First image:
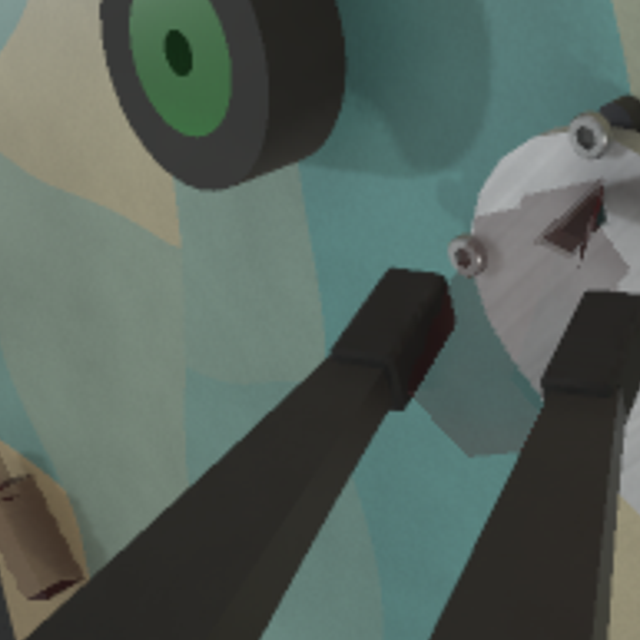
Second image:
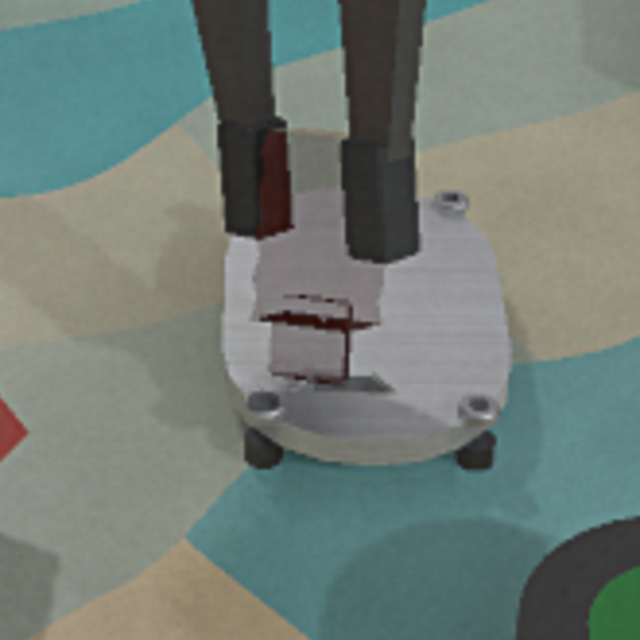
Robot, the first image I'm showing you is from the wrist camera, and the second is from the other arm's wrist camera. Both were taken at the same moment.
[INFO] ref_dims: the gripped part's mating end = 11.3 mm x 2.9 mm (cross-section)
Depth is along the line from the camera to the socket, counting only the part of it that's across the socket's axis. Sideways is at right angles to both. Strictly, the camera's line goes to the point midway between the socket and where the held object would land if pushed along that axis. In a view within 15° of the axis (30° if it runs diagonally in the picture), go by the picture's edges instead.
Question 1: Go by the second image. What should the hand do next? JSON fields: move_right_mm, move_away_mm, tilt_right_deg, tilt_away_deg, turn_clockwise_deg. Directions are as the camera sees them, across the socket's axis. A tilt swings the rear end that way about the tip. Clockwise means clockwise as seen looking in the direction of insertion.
{"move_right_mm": 4.1, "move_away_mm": 2.9, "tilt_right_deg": -3, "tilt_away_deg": -28, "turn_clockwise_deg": -27}
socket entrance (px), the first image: [576, 226]
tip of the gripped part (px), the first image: [570, 195]
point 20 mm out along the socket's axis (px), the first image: [467, 287]
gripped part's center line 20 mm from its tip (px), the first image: [520, 328]
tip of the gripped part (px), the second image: [311, 379]
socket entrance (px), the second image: [343, 381]
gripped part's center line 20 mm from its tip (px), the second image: [323, 226]
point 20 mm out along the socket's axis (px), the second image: [347, 257]
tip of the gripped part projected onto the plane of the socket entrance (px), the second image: [311, 394]
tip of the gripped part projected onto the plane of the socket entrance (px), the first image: [582, 188]
